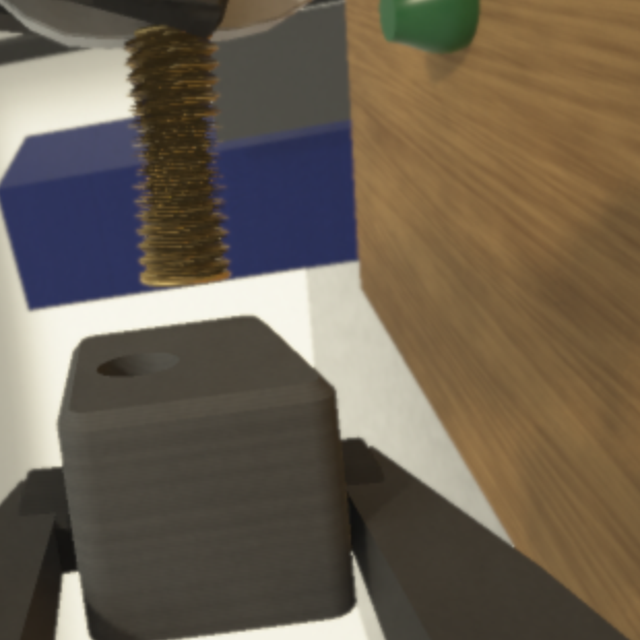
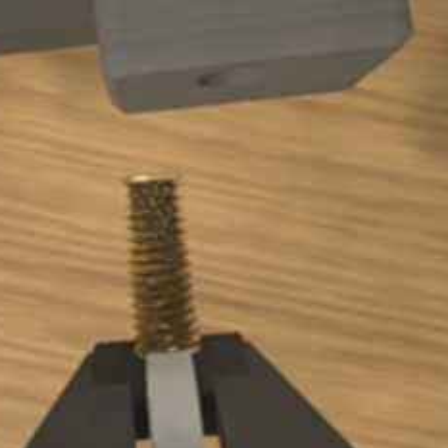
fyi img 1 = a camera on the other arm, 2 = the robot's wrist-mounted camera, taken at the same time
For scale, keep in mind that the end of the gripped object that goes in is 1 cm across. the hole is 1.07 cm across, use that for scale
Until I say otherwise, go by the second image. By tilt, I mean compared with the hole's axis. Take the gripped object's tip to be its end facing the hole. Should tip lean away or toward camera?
away
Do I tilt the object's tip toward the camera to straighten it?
No.
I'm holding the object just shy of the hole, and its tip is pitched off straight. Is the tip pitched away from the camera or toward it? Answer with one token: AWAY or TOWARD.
TOWARD
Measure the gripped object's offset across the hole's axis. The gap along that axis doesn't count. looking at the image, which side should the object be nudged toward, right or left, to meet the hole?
right
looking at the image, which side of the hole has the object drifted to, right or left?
left
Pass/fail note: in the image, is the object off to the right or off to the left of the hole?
Off to the left
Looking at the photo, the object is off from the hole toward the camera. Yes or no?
No
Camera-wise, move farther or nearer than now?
Nearer
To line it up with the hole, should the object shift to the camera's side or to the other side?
the camera's side
